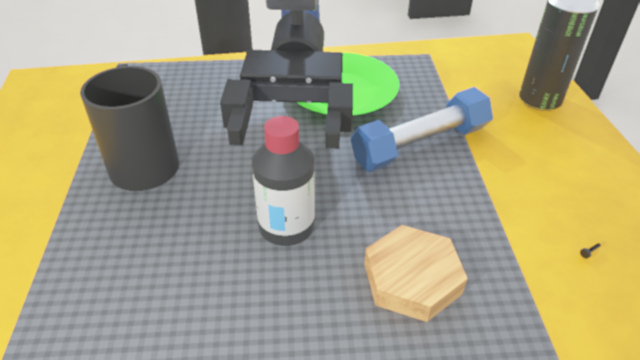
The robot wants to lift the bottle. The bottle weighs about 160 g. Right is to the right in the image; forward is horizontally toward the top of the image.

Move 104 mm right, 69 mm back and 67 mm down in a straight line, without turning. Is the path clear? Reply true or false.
false
